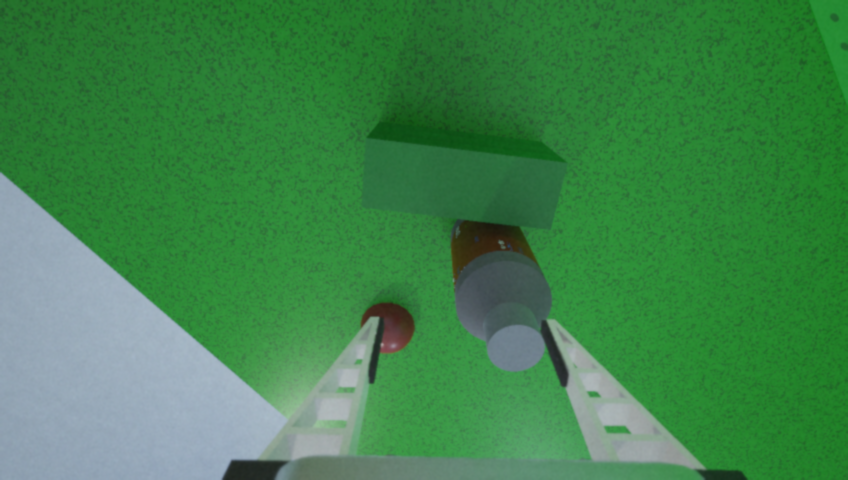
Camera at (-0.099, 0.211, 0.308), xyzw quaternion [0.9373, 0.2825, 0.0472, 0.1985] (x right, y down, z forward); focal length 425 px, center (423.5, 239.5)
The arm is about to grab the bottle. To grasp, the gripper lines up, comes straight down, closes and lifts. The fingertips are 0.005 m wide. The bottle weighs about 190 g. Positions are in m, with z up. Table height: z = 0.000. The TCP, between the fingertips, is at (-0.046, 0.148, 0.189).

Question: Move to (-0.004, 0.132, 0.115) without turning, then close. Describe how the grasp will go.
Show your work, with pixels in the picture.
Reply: Open fingertips: (451, 300) and (551, 301)
Their height above the table: 0.115 m
Way in: clear.
The fingers overlap it by 0.022 m from their tips.
They only catch its edge, so the first finger pushes it aside.
Answer: A finger catches its edge, and pushes it aside.
